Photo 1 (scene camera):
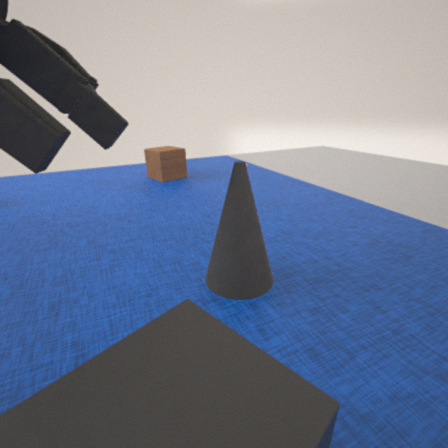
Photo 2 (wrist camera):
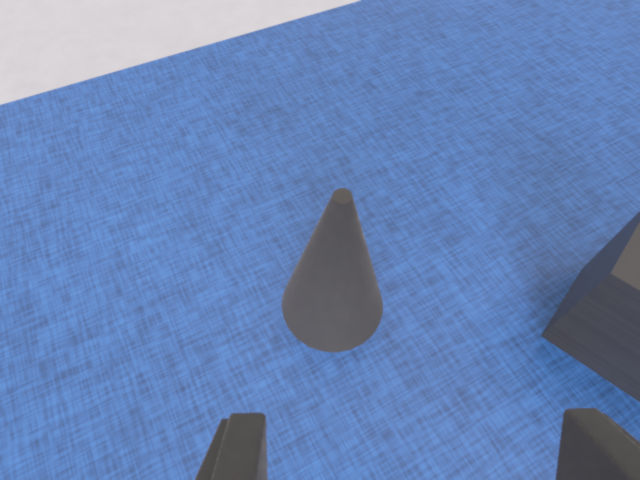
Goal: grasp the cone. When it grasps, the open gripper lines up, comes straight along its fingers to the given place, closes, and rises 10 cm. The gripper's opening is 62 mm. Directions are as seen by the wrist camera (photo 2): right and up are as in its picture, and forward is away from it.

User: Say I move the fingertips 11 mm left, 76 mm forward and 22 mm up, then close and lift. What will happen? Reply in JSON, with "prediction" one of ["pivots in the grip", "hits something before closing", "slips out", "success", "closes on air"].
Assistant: {"prediction": "closes on air"}

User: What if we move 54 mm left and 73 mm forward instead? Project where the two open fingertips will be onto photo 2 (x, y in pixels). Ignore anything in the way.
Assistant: [143, 367] and [310, 365]
